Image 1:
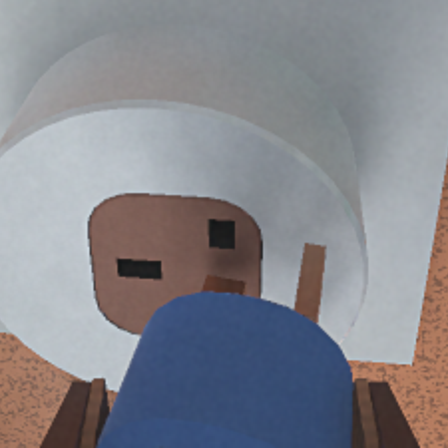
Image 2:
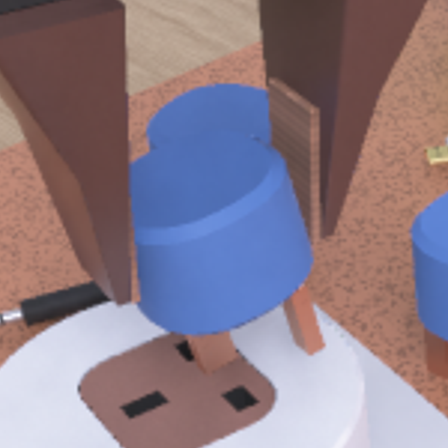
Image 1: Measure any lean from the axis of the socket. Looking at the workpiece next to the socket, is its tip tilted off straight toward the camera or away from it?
Its tip is tilted off away from the camera.
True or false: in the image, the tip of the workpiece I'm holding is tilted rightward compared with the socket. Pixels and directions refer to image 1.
True
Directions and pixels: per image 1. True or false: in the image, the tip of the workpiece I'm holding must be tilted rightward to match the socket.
False
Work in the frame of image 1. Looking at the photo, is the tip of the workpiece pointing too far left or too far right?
It's pointing too far right.
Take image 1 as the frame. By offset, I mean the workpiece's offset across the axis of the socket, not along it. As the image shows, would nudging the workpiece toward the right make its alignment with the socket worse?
Yes
